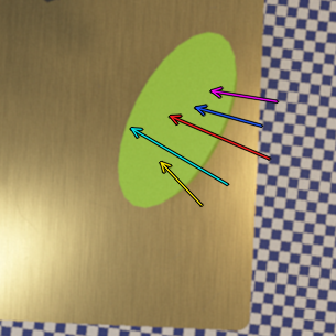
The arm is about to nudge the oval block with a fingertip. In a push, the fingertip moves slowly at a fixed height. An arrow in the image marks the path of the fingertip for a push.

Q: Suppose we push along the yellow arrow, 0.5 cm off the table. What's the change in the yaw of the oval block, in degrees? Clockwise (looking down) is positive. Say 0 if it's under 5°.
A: 27
